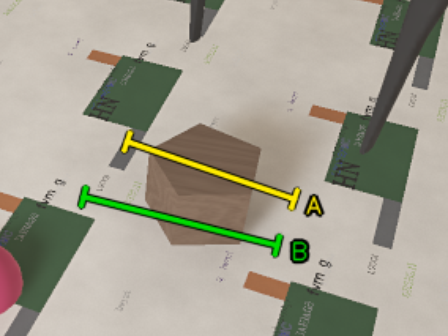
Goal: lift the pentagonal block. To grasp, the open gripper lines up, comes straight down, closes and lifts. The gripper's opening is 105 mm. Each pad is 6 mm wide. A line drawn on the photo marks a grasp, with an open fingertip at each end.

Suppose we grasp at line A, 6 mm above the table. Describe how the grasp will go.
A finger catches its edge, and pushes it aside.
